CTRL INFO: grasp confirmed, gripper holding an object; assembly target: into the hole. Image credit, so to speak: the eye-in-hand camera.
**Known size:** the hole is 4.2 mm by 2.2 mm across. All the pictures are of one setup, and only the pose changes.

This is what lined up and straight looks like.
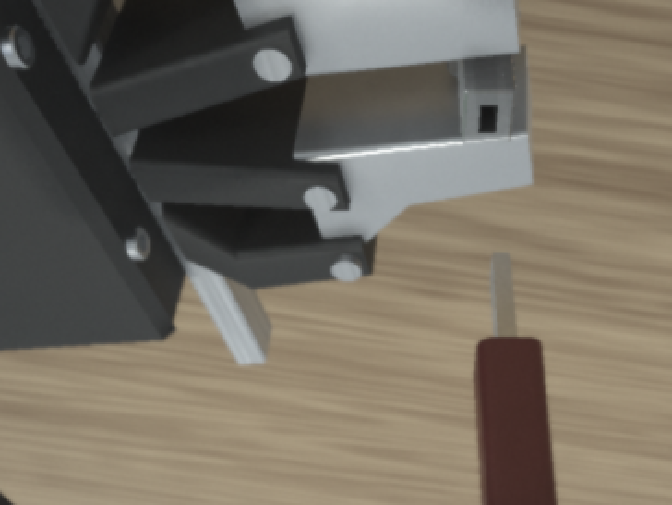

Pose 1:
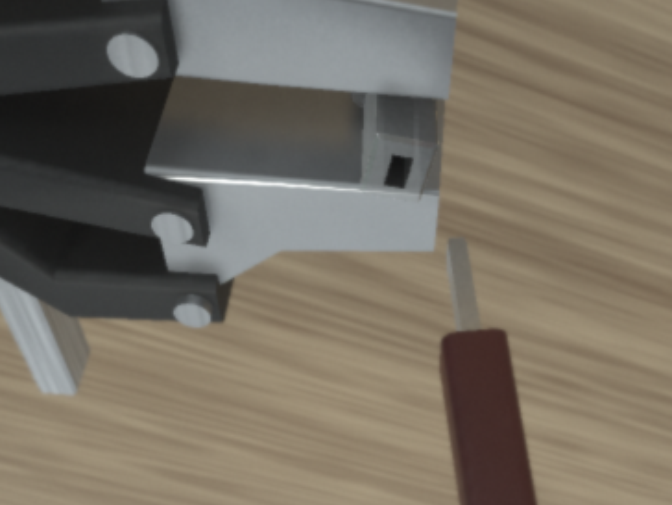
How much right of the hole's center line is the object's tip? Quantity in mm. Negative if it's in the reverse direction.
6
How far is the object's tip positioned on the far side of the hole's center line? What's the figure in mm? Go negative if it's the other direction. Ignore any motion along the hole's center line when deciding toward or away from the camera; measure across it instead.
9
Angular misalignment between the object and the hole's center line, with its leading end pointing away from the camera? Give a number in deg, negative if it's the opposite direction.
-4
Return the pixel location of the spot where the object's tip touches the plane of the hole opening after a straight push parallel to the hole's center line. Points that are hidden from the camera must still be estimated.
[454, 231]

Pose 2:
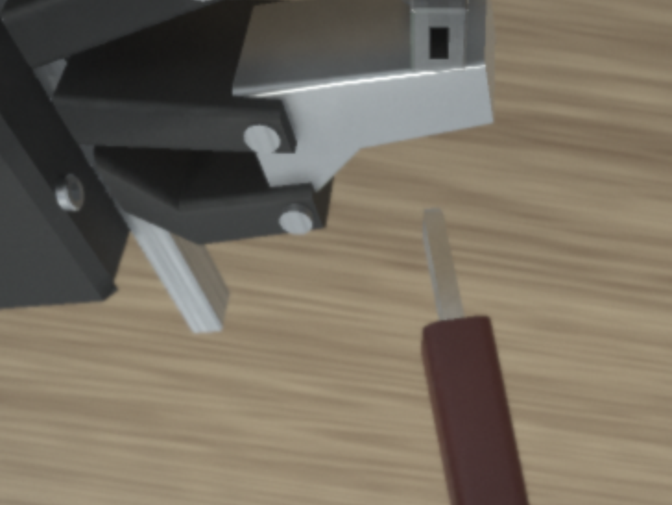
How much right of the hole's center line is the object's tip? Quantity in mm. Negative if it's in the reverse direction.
-1
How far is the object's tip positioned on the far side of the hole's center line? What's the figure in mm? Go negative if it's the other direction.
3
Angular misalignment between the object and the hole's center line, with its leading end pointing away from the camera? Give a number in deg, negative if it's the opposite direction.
-13
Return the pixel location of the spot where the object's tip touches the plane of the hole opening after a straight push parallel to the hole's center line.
[427, 66]

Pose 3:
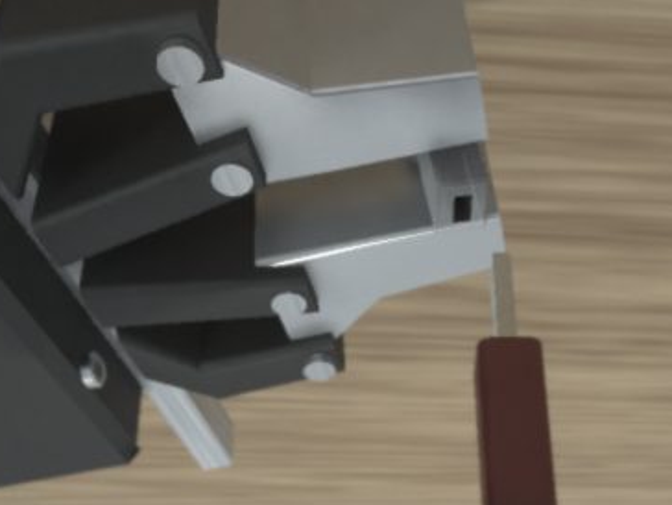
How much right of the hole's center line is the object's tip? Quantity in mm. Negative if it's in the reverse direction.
2
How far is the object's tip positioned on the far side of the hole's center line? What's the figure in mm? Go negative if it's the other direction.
-2
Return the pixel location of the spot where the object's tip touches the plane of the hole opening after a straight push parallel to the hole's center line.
[478, 190]

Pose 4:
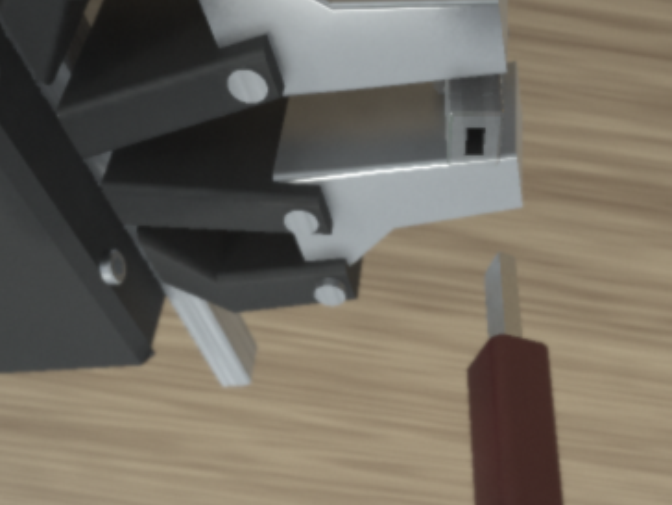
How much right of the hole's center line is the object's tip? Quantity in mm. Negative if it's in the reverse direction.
2
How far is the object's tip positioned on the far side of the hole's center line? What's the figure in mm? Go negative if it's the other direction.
2
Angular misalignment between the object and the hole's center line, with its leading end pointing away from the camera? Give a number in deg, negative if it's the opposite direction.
0
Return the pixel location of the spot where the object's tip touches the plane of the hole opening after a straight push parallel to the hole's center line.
[490, 154]

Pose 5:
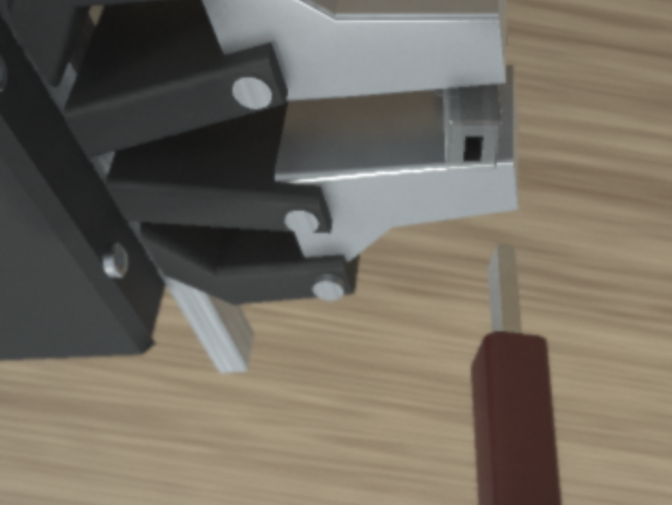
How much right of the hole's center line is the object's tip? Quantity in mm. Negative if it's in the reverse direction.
2
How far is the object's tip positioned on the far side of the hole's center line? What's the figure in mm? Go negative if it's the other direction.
-2
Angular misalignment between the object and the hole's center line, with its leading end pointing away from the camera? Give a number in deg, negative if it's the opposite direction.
0
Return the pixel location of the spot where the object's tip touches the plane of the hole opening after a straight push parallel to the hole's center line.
[492, 132]

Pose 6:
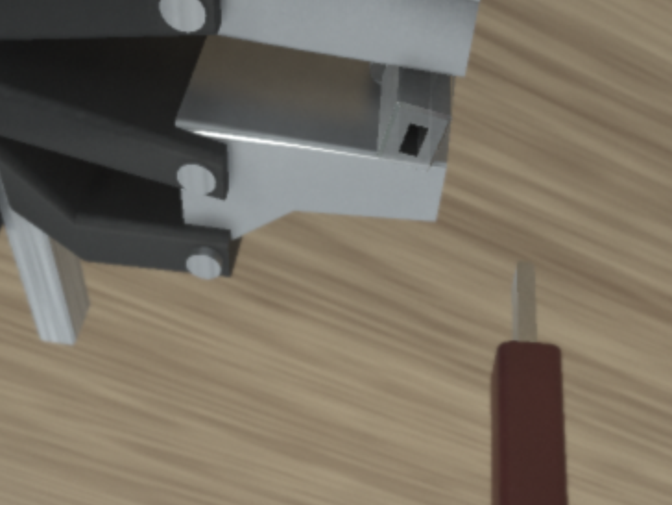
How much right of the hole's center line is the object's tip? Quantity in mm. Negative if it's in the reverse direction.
12
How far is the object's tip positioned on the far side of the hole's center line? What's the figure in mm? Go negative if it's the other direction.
10
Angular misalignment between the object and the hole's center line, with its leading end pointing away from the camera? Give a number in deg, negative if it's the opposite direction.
1
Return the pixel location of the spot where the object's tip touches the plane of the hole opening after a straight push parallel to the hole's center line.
[518, 202]

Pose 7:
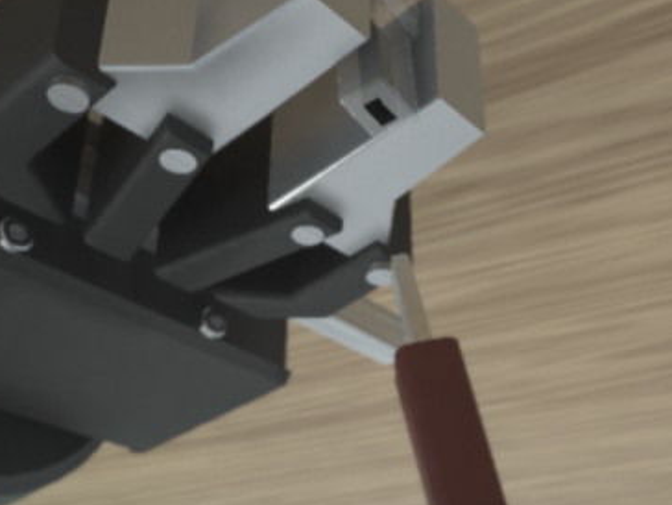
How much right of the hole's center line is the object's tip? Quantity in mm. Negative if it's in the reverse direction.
1
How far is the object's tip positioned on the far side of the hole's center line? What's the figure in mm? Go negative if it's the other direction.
1
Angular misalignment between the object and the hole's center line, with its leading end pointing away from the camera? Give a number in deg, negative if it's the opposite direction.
4
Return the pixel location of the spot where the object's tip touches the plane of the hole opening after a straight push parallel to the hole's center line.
[384, 117]
